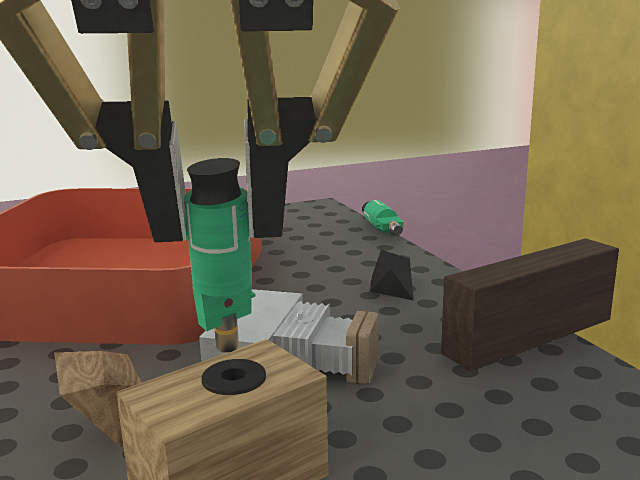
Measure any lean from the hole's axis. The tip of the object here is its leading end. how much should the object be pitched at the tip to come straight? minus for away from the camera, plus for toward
+9°
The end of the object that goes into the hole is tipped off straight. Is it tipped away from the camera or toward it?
away
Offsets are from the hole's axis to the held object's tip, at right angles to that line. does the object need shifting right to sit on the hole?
yes
